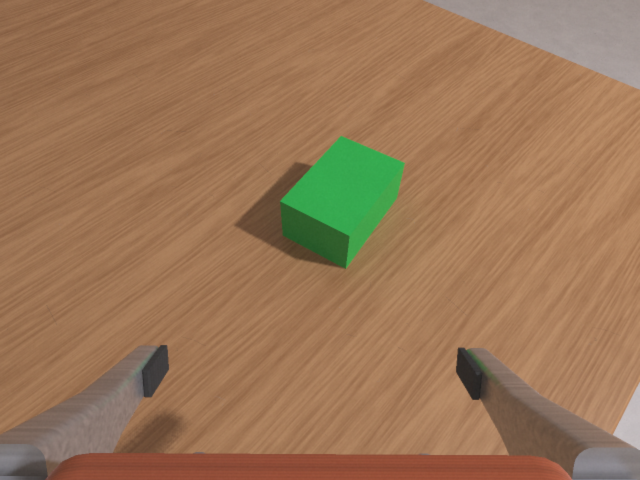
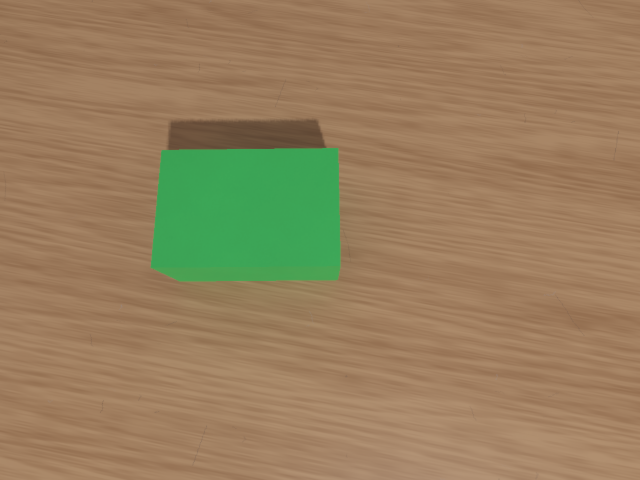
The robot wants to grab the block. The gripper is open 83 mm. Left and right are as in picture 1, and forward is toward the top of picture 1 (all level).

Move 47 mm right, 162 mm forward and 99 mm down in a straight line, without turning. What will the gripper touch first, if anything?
The block
